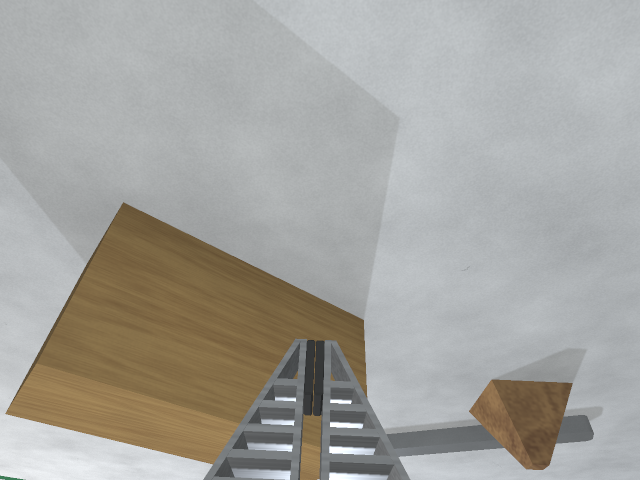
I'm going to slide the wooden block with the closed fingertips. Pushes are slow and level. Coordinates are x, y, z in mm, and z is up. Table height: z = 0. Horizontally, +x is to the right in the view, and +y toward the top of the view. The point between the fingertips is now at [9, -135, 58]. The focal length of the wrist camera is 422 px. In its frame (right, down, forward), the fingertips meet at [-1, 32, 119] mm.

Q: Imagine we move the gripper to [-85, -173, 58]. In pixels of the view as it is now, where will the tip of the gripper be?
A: [49, 397]

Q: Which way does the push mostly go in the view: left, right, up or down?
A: left

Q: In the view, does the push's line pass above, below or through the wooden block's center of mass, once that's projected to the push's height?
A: Above it

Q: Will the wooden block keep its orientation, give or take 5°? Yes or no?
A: No

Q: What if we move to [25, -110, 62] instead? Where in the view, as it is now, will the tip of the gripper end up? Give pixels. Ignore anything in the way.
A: [380, 315]

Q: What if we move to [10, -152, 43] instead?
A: [319, 334]

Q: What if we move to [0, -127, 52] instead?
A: [284, 316]

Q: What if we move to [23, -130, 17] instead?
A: [361, 236]

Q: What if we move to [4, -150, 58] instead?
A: [298, 376]

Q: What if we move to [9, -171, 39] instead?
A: [318, 353]

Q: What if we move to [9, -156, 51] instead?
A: [317, 364]

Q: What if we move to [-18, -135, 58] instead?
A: [218, 349]
